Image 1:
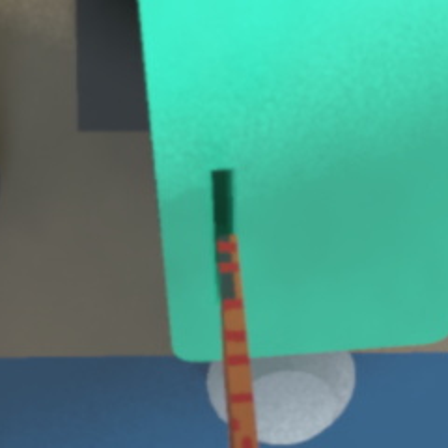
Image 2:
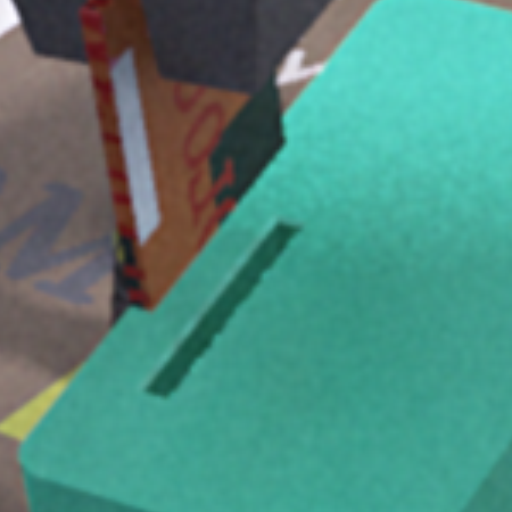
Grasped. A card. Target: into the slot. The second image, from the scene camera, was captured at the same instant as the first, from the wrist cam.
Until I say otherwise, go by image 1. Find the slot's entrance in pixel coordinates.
(224, 240)
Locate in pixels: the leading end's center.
(229, 302)
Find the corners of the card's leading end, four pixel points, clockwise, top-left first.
(217, 234), (236, 233), (239, 361), (222, 362)
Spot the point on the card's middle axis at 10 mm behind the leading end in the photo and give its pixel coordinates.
(236, 381)
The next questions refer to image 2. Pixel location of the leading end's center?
(210, 225)
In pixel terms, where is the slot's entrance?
(222, 304)
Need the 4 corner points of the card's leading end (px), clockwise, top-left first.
(266, 140), (287, 145), (152, 314), (131, 308)
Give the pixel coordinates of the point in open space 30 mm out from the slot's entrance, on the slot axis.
(182, 35)
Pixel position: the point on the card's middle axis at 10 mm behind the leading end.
(196, 136)
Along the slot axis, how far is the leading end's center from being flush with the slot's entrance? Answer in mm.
9.0 mm
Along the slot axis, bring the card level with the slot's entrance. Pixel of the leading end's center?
(222, 303)
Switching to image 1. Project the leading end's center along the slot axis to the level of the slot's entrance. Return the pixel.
(223, 240)
